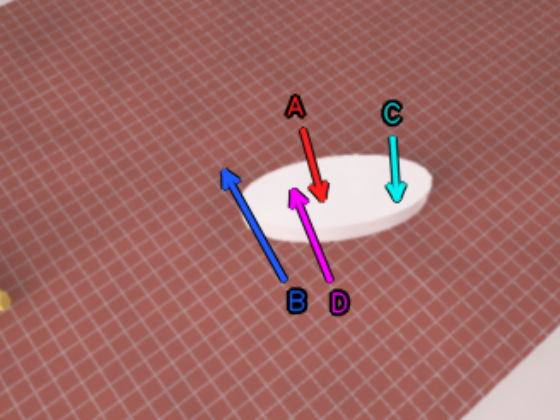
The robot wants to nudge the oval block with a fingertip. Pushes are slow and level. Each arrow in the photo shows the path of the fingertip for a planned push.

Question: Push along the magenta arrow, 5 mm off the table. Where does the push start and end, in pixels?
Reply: From [329, 280] to [293, 191]

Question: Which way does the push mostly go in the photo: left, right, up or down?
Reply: up

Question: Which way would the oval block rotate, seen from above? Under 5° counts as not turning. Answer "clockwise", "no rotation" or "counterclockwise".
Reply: clockwise
